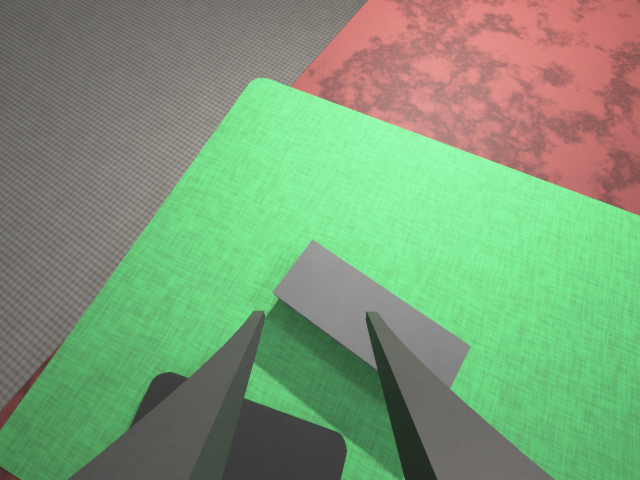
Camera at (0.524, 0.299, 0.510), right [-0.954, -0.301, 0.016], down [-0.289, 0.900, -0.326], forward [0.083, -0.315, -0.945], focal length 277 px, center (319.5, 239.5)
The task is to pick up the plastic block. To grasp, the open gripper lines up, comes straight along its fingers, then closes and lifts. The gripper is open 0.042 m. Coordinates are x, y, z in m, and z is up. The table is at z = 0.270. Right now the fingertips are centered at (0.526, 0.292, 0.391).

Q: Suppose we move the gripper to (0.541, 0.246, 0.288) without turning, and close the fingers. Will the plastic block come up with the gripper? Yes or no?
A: No
